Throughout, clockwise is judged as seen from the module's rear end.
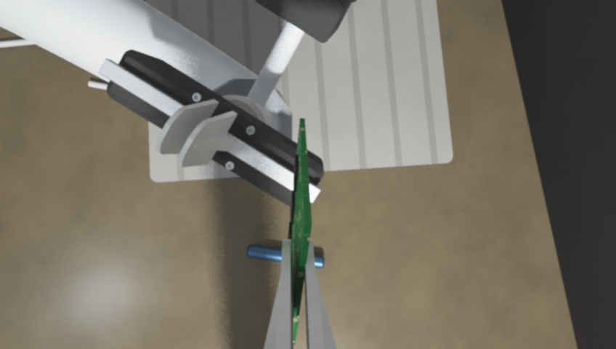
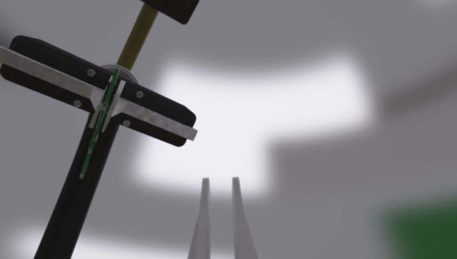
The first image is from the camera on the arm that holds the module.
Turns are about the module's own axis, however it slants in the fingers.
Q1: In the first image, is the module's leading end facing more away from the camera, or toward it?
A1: away

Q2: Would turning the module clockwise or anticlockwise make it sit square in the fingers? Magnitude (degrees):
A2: anticlockwise, 5 degrees
